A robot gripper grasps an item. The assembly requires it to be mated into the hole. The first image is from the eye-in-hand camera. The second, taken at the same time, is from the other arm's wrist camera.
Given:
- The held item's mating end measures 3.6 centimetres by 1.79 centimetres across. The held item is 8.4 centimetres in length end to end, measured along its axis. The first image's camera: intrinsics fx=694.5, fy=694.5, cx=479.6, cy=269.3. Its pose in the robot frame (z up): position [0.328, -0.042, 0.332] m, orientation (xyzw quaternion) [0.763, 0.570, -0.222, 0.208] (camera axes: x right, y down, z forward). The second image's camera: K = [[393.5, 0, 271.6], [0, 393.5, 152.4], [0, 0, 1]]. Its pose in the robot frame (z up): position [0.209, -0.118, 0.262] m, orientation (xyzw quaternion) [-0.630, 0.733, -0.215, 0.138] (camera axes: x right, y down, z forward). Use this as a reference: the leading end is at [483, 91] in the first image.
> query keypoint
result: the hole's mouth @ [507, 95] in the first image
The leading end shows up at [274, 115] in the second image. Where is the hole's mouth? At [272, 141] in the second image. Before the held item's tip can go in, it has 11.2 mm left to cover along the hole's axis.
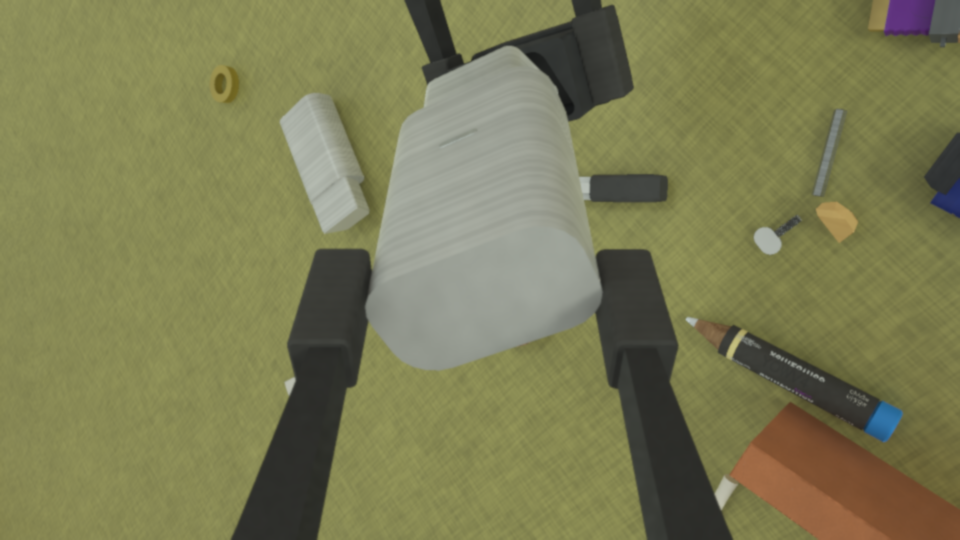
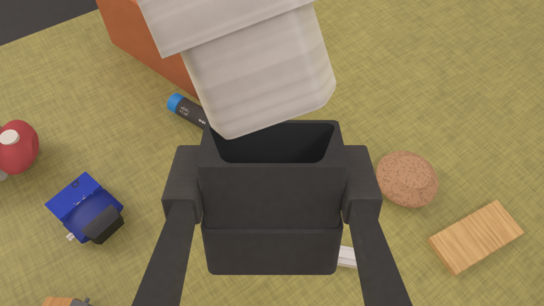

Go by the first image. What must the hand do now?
Tilt the item's rear end 22° toward the top of the picture and 17° away from the viewer, pivoting on its leading end. Roll it 4° clockwise, as seen from its rear end. Shift the item 4.1 mm toward the bottom of the picture. Then push it straight in.
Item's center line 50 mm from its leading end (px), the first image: [482, 194]
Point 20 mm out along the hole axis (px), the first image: [475, 113]
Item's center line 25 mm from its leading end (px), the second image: [239, 18]
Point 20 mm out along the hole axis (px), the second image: [272, 77]
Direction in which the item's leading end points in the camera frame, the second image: [0.34, 0.89, 0.30]
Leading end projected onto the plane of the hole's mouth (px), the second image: [274, 150]
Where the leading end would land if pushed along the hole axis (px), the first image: [500, 82]
